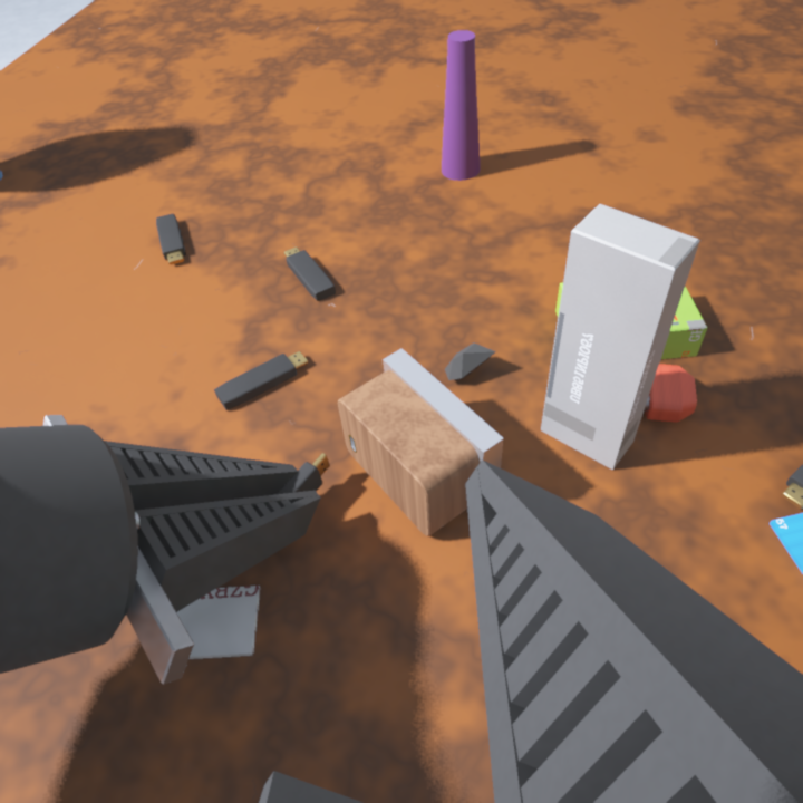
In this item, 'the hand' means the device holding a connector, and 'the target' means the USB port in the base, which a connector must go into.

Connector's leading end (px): [326, 459]
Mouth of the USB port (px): [352, 443]
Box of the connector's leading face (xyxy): [322, 452, 330, 465]
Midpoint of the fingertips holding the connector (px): [298, 499]
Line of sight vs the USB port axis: 74.5 degrees
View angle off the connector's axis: 69.9 degrees
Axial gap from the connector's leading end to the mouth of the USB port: 12.0 mm
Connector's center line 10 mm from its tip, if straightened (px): [304, 473]
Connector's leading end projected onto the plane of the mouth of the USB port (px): [351, 443]
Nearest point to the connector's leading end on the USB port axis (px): [327, 459]

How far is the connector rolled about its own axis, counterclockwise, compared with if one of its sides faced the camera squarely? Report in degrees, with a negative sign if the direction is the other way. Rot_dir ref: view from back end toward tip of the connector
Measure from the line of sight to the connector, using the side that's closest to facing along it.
+32.5

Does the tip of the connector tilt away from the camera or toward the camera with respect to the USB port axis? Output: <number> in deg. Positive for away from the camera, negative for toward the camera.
+7.8

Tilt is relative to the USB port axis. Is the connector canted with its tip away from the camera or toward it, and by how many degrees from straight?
Tip away from the camera, 7.8°

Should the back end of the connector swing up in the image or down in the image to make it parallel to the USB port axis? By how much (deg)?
15.1 degrees up

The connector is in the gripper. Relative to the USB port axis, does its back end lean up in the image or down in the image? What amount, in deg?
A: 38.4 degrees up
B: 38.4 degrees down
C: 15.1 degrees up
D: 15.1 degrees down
D
